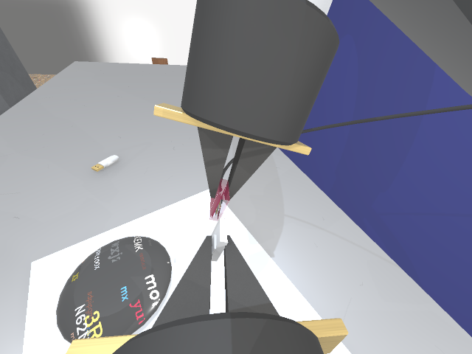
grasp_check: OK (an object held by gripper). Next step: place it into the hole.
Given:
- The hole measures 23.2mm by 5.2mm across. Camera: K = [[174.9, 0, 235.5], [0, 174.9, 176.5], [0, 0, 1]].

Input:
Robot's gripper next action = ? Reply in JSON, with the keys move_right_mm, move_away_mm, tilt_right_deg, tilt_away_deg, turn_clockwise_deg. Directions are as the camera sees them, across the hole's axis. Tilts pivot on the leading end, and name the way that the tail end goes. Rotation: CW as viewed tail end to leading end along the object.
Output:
{"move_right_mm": 1.0, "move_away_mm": -9.2, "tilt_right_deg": 0, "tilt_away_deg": 0, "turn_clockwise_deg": 1}

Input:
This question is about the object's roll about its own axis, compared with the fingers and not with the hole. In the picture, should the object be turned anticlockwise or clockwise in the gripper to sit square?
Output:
anticlockwise

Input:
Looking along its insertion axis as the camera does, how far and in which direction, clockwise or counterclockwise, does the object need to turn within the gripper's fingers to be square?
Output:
It needs to turn 16° counterclockwise in the fingers.

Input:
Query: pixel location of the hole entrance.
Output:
[219, 210]

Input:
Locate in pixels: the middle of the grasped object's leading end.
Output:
[218, 227]

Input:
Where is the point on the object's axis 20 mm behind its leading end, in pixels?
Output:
[218, 251]

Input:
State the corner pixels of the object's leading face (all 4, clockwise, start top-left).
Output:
[219, 217], [226, 218], [216, 236], [210, 235]

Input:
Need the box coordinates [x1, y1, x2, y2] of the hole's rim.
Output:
[211, 199, 227, 219]

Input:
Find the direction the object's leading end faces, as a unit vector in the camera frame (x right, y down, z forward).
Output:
[-0.08, -0.60, 0.79]

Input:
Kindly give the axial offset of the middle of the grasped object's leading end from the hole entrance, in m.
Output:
0.009 m

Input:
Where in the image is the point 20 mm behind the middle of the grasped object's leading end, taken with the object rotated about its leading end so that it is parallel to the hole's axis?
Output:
[218, 251]

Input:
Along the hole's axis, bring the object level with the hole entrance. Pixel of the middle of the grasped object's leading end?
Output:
[218, 217]
